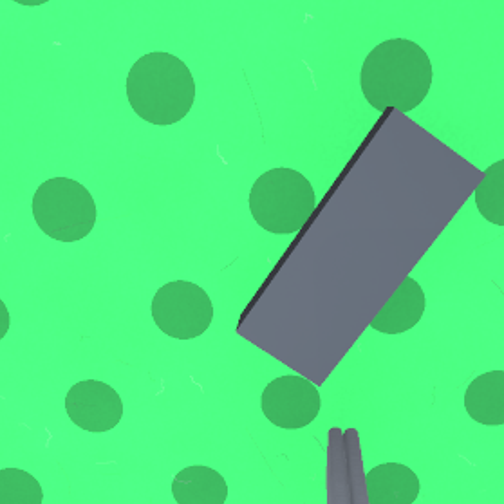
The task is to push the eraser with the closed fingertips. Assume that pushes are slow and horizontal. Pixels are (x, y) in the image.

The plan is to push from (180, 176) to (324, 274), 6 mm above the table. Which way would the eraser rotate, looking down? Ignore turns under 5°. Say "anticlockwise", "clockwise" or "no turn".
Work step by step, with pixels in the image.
In the image, it goes mostly right.
The center of mass is at (352, 250).
The push's line passes below the center of mass.
Pushing right, below the center of mass, turns it counterclockwise.
Answer: anticlockwise
